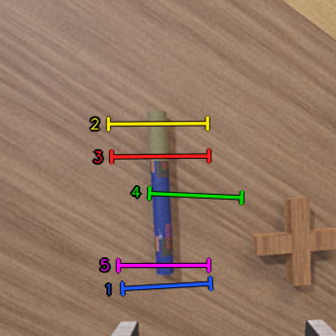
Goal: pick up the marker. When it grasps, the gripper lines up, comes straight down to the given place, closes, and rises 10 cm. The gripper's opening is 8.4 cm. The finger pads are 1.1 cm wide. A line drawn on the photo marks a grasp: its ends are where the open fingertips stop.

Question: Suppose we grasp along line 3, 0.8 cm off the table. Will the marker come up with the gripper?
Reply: Yes.
